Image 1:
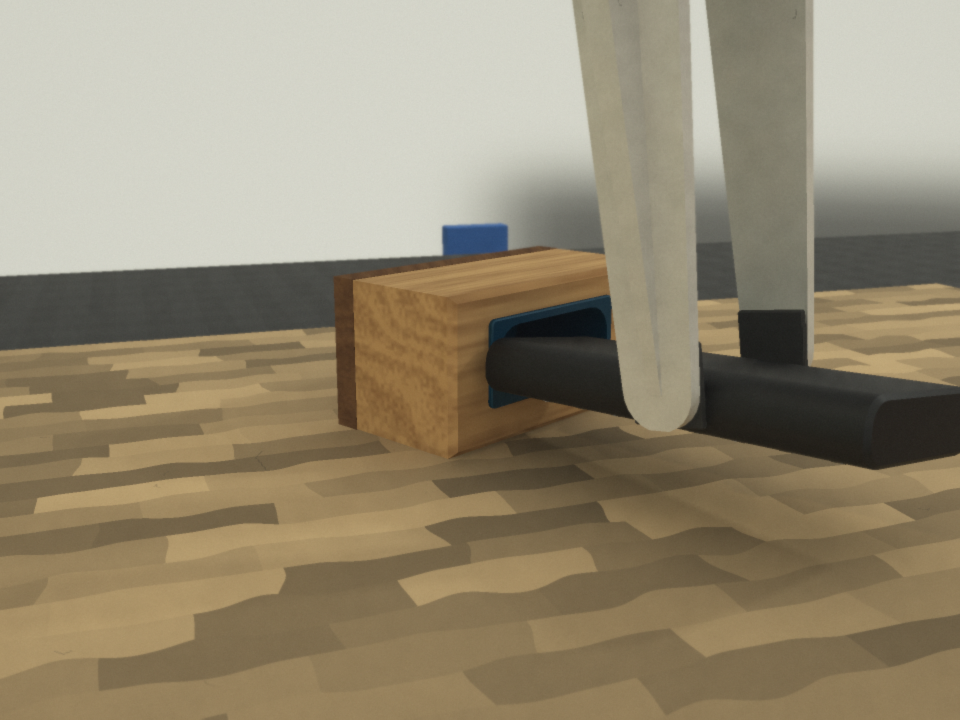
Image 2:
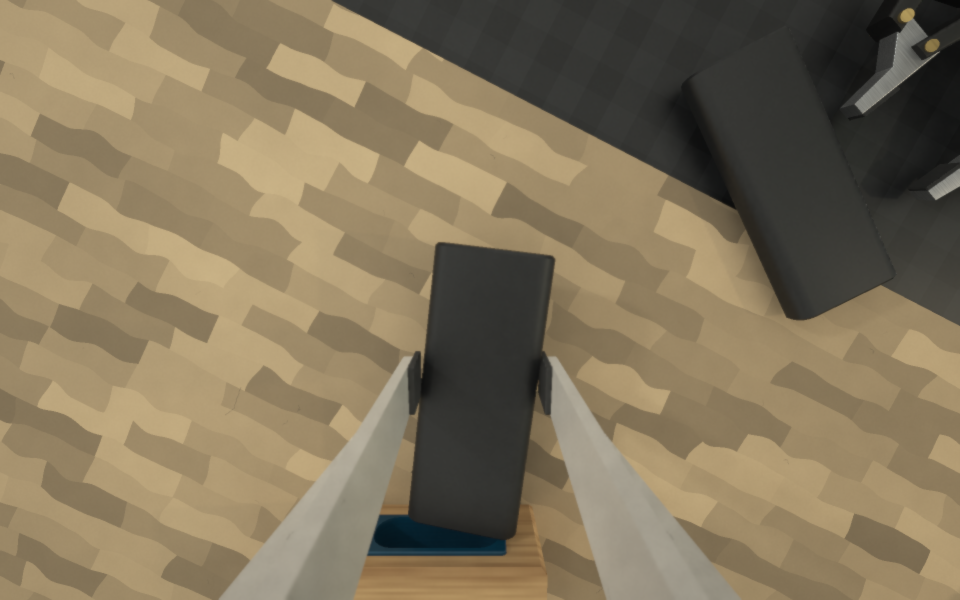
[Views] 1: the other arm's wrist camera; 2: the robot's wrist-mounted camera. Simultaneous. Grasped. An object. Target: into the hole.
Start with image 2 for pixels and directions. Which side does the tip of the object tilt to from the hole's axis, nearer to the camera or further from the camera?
further
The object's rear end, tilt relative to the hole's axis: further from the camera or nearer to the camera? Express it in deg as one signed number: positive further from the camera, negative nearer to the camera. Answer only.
-5
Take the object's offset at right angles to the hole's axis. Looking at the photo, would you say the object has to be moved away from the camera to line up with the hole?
No
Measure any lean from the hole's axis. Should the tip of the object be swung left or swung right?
It should be swung right.
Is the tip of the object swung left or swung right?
It's swung left.
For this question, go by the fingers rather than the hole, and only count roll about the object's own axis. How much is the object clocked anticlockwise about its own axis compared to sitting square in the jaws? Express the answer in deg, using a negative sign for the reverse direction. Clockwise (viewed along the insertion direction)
-8
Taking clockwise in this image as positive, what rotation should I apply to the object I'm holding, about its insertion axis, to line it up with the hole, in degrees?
-8°
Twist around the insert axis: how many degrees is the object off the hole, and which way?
8°, clockwise
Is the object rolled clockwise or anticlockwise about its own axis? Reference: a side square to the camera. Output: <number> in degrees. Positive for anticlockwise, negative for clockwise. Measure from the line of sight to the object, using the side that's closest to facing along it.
-6
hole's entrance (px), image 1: (555, 349)
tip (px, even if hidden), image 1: (542, 362)
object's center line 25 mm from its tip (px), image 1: (607, 373)
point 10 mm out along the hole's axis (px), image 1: (582, 354)
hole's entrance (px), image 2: (437, 531)
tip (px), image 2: (461, 521)
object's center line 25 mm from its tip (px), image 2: (468, 464)
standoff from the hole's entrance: 3 mm
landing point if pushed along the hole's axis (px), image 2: (461, 529)
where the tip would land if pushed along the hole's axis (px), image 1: (533, 360)
